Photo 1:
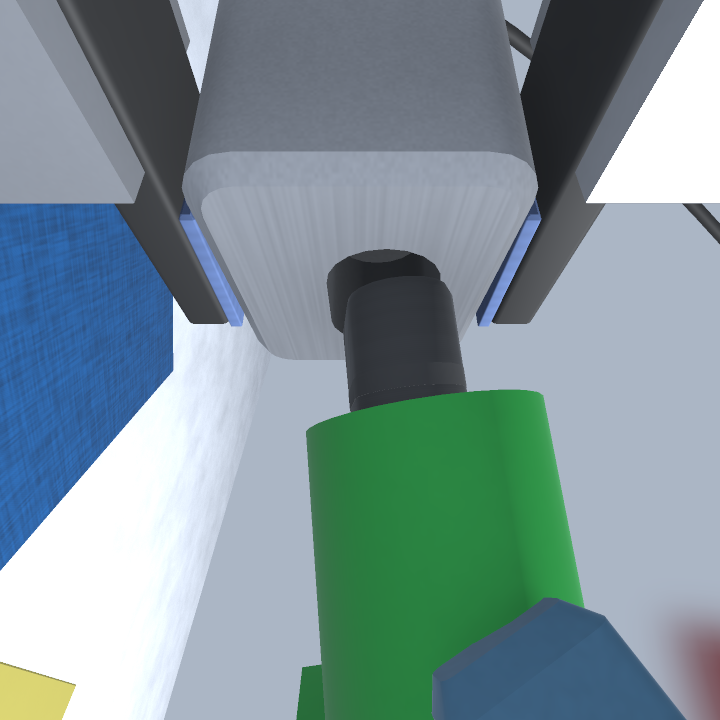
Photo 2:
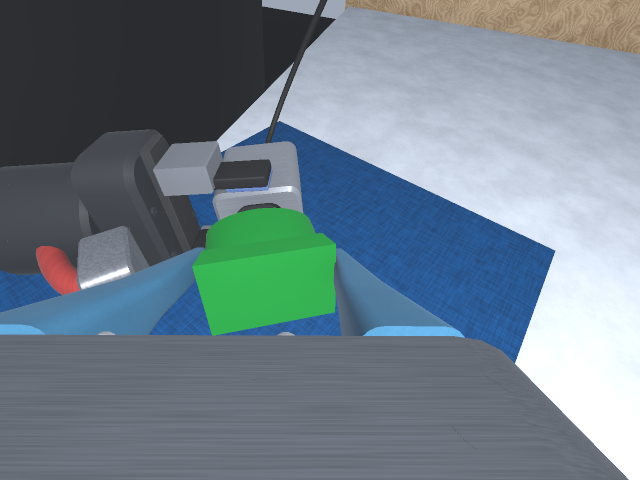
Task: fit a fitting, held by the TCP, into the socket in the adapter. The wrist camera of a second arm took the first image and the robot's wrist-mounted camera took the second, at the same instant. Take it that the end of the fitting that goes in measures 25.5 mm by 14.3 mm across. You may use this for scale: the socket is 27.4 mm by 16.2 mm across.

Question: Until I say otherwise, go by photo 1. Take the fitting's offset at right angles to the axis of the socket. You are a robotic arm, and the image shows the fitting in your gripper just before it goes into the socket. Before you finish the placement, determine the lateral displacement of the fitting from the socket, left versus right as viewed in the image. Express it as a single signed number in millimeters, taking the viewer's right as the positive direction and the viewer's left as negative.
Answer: +1 mm

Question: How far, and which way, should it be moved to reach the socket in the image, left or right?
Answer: 1 mm left

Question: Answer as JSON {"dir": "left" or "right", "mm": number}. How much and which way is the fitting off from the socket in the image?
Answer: {"dir": "right", "mm": 1}

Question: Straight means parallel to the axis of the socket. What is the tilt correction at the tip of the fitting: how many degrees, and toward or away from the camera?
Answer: 9° away from the camera

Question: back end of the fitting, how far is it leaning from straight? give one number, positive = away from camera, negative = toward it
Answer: +9°

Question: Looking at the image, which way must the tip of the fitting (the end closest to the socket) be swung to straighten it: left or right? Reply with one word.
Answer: right

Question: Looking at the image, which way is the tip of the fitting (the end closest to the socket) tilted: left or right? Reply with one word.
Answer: left

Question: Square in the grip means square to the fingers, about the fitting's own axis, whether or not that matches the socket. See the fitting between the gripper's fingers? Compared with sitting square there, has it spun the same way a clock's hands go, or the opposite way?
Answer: It has spun the opposite way to a clock's hands, by 2°.

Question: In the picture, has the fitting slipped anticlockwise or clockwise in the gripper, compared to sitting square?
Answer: anticlockwise

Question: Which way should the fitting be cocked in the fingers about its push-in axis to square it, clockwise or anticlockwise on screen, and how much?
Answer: clockwise, 2°

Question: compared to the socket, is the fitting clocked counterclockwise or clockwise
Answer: clockwise

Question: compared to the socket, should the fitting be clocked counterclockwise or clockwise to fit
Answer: counterclockwise

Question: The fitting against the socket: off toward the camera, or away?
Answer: toward the camera
